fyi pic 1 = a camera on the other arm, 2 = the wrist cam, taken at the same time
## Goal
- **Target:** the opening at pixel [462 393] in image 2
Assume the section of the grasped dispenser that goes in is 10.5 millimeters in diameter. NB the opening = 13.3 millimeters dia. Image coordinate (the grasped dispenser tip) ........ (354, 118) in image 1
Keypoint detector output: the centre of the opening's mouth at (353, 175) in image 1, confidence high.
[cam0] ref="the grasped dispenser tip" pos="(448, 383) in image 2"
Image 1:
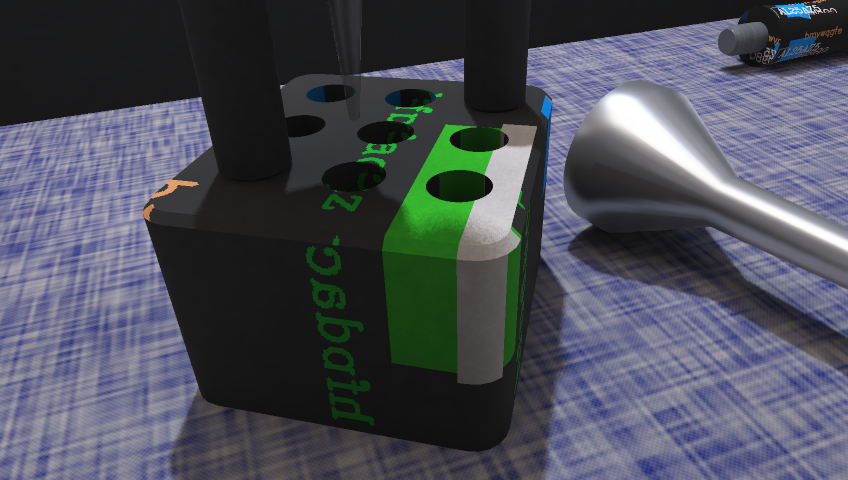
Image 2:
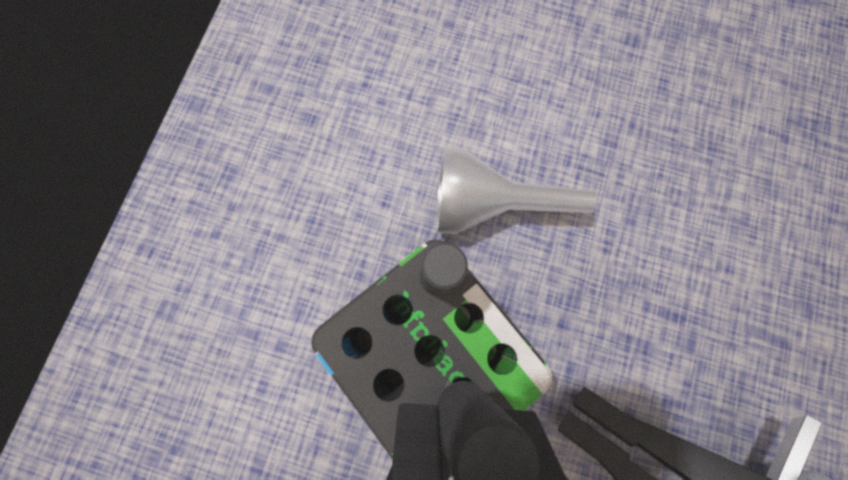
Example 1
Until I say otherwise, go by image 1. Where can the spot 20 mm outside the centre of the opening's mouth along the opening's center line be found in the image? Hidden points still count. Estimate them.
(343, 81)

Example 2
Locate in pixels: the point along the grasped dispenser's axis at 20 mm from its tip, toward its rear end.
(346, 20)

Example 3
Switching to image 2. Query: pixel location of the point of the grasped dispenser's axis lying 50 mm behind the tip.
(464, 411)

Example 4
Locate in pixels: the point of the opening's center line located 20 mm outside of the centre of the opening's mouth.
(469, 403)

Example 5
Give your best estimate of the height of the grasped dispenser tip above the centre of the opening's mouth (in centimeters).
0.90 cm

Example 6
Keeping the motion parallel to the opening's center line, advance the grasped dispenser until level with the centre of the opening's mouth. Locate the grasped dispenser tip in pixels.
(446, 379)

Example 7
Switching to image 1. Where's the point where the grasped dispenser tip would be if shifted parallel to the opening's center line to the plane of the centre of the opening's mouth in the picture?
(358, 157)

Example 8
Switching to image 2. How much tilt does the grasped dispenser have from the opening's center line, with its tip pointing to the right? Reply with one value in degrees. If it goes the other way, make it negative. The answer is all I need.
0

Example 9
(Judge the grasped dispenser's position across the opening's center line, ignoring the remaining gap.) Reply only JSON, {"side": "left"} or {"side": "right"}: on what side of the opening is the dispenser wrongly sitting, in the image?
{"side": "left"}

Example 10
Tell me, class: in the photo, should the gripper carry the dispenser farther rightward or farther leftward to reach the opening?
It should carry it farther rightward.

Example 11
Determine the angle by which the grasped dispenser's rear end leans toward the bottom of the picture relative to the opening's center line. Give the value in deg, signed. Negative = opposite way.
-1

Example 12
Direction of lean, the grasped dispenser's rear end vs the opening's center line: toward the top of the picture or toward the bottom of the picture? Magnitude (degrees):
up, 1°

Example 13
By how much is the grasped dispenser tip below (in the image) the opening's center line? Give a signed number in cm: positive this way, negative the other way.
-0.53

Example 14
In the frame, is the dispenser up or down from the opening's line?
It's up from the line in the frame.

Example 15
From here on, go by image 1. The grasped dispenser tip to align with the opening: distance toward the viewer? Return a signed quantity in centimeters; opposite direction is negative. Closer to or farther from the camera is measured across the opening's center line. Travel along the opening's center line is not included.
+0.84

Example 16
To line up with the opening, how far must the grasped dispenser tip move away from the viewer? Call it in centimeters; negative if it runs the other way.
-0.84
